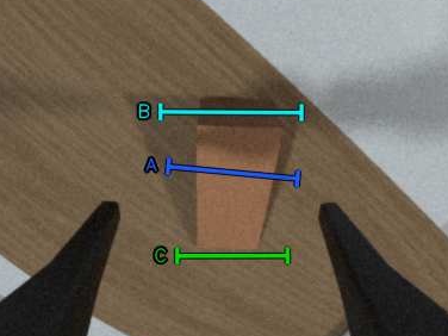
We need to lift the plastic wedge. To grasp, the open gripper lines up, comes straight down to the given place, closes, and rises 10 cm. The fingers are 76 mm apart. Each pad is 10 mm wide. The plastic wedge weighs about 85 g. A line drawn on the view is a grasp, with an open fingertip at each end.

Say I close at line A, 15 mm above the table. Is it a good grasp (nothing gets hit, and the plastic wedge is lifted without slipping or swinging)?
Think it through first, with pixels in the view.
Open fingertips: [168, 166] and [297, 178]
Way in: clear.
The fingers overlap it by 12 mm from their tips.
Width at the pads: 42 mm
Once gripped, the pads press on it about 5° from head-on.
Weight: about 85 g
Center of mass: [234, 170], 1 mm horizontally from the middle of where it's gripped
The pads can hold that.
Answer: Yes.
